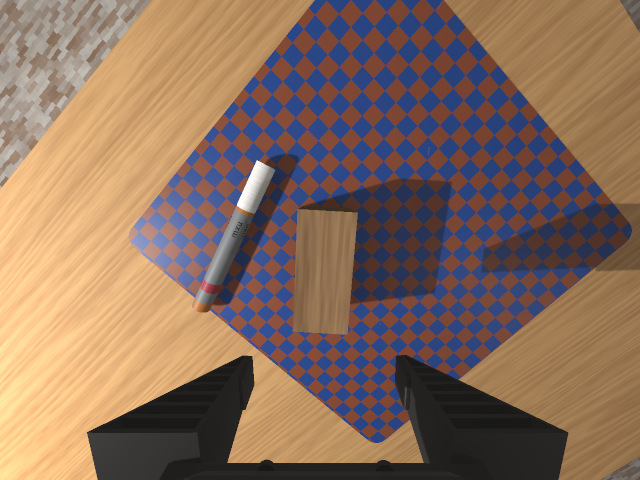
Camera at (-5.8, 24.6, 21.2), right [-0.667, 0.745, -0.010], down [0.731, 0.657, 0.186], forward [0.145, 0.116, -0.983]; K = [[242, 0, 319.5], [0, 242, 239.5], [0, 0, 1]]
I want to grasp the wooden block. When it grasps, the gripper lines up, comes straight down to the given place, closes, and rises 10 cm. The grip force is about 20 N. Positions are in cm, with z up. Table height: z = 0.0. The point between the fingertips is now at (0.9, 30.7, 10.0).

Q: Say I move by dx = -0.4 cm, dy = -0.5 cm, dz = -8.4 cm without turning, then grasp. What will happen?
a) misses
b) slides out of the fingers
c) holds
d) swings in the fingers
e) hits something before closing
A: c
